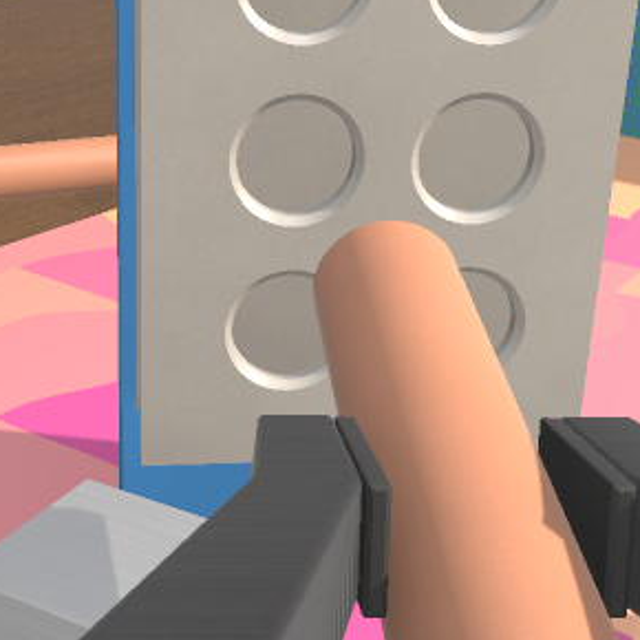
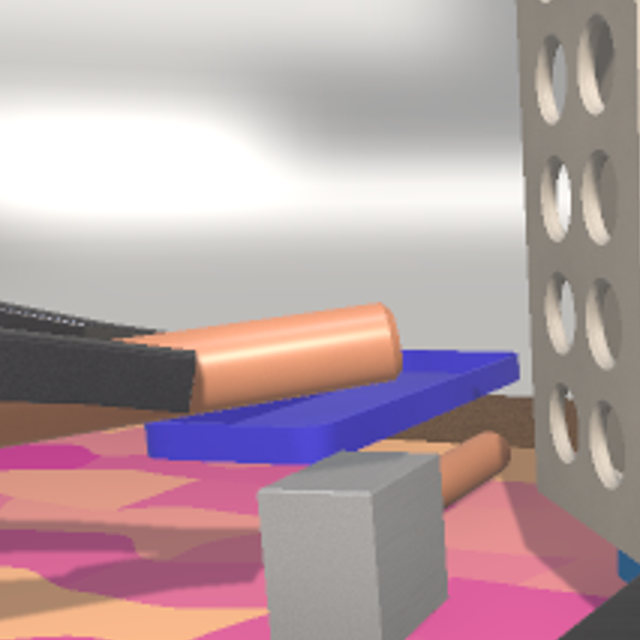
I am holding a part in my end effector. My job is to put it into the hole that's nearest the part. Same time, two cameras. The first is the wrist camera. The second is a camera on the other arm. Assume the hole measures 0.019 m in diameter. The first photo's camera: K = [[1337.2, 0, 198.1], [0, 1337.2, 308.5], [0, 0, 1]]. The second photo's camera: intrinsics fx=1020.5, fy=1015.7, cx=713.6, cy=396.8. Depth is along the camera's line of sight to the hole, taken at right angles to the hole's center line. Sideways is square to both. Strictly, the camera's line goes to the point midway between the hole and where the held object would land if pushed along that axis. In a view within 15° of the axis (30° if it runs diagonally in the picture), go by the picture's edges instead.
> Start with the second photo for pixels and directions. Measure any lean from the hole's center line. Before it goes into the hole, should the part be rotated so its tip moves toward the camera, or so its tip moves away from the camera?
It should be rotated so its tip moves away from the camera.
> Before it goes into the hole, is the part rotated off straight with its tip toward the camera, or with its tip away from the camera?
It's rotated with its tip toward the camera.
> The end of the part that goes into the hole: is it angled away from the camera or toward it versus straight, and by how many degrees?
Toward the camera, 4°
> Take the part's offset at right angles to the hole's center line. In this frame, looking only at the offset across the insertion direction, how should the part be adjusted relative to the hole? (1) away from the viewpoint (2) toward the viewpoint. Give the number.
1
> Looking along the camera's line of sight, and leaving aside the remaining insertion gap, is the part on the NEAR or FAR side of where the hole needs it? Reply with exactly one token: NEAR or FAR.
NEAR
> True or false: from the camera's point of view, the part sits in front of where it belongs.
True
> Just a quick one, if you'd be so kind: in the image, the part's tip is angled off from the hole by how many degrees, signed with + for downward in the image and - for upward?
-5°
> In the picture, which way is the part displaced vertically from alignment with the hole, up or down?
Down
